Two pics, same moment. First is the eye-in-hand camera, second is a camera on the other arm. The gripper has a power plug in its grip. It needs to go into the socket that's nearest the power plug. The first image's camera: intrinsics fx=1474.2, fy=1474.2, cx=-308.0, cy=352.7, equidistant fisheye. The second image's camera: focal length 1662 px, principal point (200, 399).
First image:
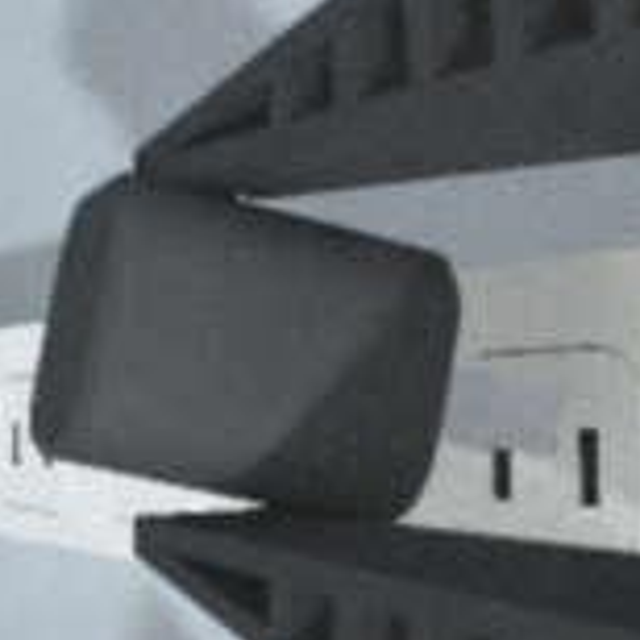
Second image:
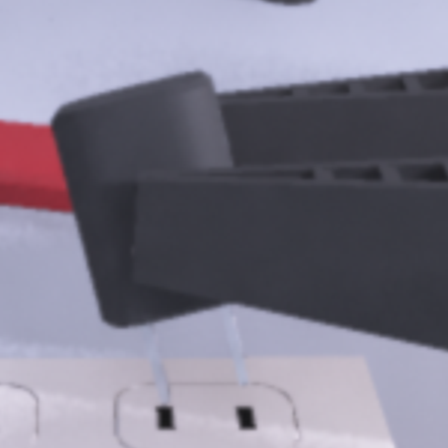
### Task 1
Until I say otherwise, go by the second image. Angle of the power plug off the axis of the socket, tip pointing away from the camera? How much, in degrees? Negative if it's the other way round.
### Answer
-14
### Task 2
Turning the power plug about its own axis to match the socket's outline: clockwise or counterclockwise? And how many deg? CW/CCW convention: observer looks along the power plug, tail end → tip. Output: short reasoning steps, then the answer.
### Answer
Across its tip, its midline runs from (161, 400) to (248, 380)
Matched to the socket, that would run from (161, 401) to (248, 379)
So it's rolled about 2° clockwise
So: Counterclockwise, 2°
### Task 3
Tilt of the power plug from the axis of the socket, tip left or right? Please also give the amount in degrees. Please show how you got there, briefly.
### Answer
Tip at (205, 390)
30 mm back along its center line: (159, 208)
If it were straight, that would be at (212, 215)
The difference has a component of 53.8 px left
At about 6.57 px/mm, that's 53.8 / 6.57 = 8.2 mm
Its tail end leans asin(8.2 / 30) = 16° that way, so its tip points right
So: Right, 16°
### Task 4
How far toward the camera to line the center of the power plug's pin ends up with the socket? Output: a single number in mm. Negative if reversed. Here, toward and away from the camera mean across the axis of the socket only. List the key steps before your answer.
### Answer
The second image: tip at (205, 390), socket at (205, 417)
The first image: tip at (526, 425), socket at (544, 465)
Let g be the gap along the axis, d the offset away from the second image's camera, and s the offset to the right in the second image
s ≈ -0.3 mm
In the second image it looks 4.3 mm out along the axis: 0.87 g + 0.5 d = 4.3
In the first image it looks -4.1 mm across the axis (down is positive): -0.98 d + 0.19 s = -4.1
Solving: g = 2.6 mm, d = 4.1 mm
So: 4.1
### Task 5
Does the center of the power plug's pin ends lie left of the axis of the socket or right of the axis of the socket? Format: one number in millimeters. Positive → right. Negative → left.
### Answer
-0.3
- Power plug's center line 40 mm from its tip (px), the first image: (155, 335)
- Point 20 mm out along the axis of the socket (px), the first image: (395, 480)
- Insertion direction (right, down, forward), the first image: [0.98, -0.03, 0.21]
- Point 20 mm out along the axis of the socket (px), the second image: (210, 303)
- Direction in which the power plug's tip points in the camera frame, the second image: [0.24, 0.94, 0.26]
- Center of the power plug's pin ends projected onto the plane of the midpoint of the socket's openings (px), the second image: (204, 404)
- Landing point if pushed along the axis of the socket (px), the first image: (544, 423)
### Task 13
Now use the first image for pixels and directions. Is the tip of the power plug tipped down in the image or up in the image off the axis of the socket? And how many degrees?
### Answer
Down, 16°
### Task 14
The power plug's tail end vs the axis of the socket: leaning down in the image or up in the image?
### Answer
Up
